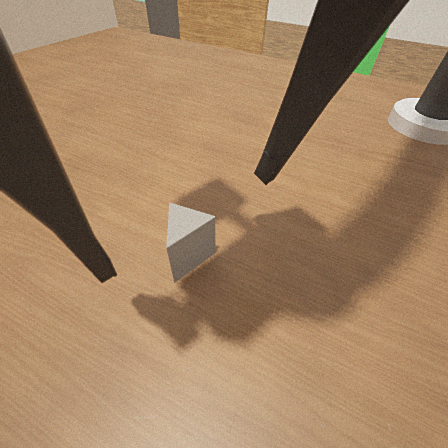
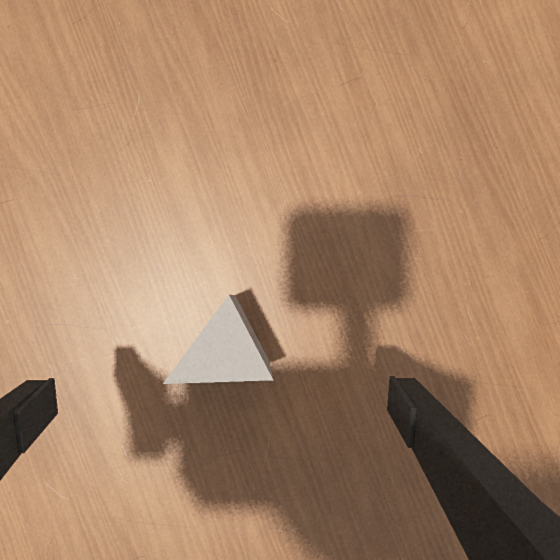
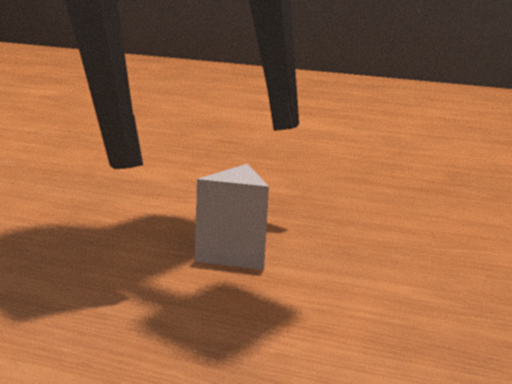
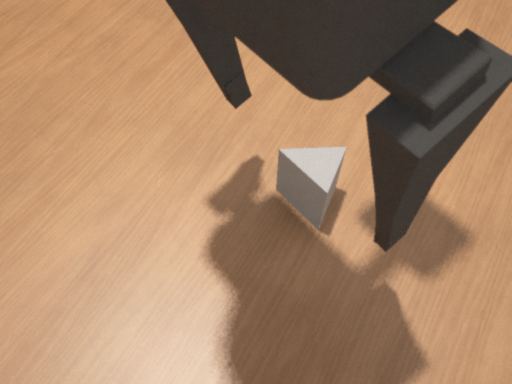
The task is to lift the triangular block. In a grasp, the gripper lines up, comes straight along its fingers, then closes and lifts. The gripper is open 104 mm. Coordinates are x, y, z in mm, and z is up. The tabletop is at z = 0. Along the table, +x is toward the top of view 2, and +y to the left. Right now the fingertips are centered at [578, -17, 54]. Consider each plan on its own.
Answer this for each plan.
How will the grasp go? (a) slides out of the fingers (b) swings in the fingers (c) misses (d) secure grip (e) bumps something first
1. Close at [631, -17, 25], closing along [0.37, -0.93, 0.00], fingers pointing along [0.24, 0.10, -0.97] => c
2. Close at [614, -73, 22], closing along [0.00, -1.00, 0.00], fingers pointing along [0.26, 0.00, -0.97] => e
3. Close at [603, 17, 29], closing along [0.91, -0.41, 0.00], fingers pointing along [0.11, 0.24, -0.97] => c
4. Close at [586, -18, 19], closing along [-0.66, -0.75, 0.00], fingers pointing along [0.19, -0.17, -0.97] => d
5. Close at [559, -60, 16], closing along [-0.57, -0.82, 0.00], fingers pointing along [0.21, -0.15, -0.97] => e
